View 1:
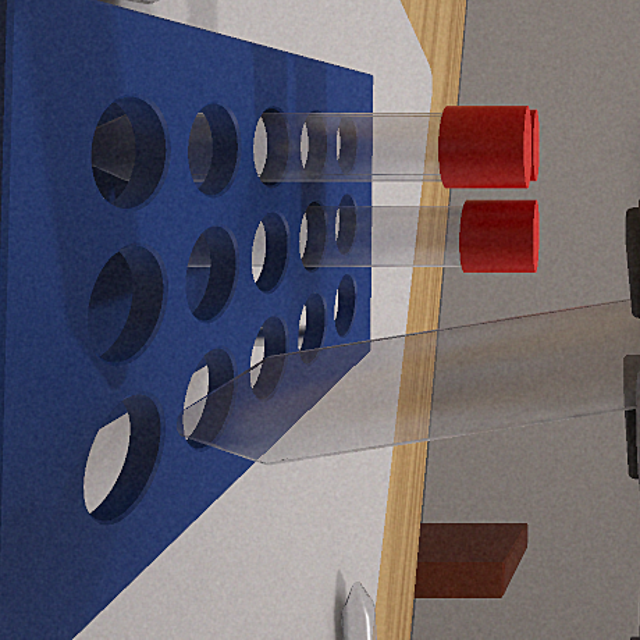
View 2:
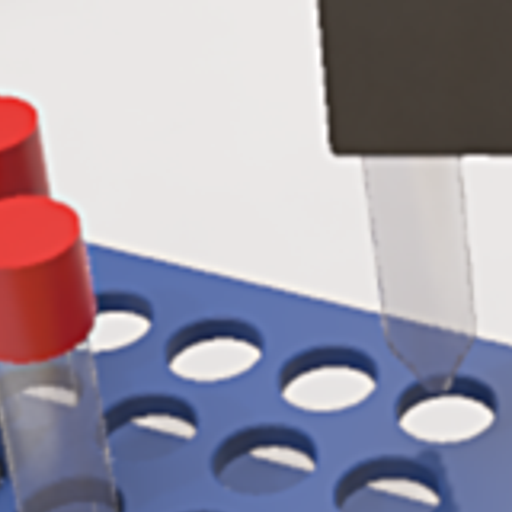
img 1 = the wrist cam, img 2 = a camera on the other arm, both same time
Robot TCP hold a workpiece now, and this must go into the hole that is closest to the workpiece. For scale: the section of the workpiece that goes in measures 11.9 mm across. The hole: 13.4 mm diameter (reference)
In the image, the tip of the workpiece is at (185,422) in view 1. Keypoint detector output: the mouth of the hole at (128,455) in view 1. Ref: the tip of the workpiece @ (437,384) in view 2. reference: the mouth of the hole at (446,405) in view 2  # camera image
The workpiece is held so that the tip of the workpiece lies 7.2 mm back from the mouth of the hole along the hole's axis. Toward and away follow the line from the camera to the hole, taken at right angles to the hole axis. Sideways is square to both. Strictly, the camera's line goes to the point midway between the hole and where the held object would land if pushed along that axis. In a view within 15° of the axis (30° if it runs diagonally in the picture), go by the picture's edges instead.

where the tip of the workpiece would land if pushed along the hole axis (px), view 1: (123,422)
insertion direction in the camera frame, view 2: [-0.01, 0.86, 0.52]
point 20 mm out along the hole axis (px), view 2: (440,288)
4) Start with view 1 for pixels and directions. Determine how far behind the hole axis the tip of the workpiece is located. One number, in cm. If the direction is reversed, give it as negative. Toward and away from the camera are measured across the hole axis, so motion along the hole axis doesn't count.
-0.26
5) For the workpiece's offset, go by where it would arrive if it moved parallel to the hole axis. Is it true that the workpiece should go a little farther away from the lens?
Yes
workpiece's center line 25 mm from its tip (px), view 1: (392,390)
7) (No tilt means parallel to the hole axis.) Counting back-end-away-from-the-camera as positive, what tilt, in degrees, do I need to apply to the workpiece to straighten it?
6 degrees
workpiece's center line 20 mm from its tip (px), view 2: (425,280)
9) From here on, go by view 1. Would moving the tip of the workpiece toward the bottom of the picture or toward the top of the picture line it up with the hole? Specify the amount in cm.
0.35 cm down
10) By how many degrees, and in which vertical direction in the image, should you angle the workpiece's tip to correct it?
8° up
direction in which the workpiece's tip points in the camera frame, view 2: [0.01, 0.76, 0.65]
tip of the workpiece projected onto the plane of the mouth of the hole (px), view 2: (439,426)
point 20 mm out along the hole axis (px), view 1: (296,455)
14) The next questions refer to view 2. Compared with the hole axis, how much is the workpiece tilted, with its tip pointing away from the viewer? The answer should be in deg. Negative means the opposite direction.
10
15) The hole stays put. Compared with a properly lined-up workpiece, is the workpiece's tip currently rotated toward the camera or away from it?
The tip is rotated 10° away from the camera.
